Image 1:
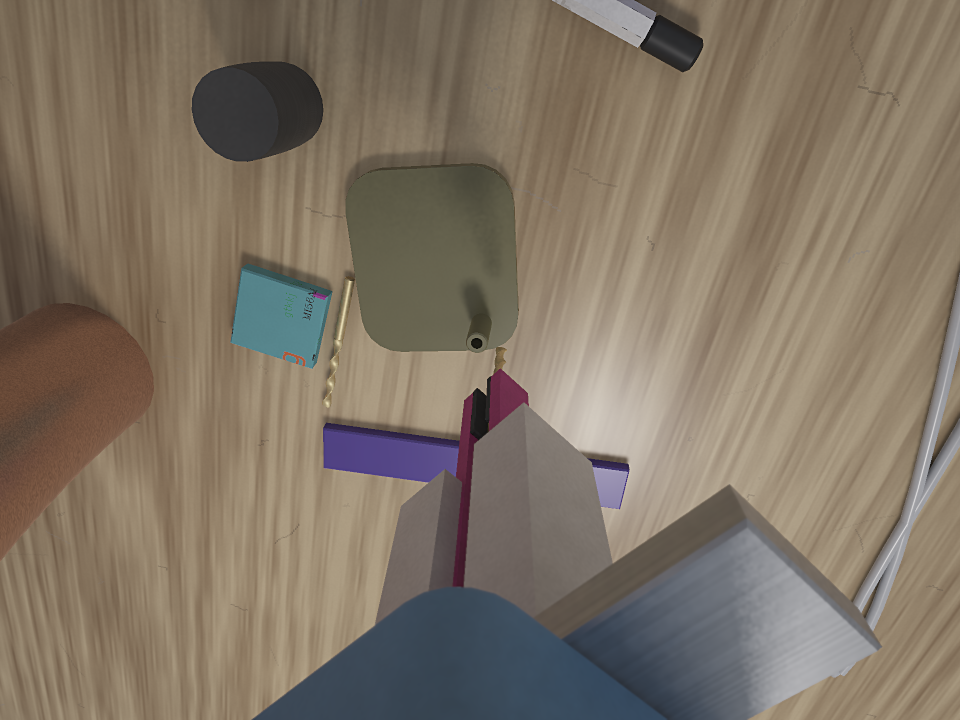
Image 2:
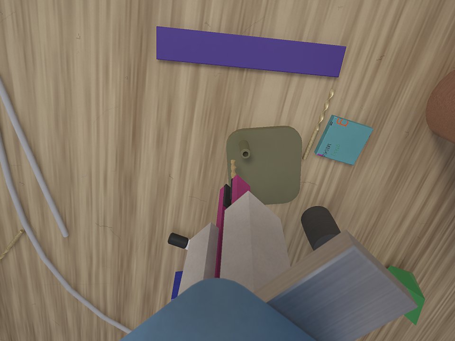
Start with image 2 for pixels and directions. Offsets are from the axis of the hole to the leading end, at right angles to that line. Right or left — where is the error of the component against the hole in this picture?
Left
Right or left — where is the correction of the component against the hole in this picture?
Right
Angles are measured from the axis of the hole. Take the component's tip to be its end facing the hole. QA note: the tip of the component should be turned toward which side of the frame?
Left
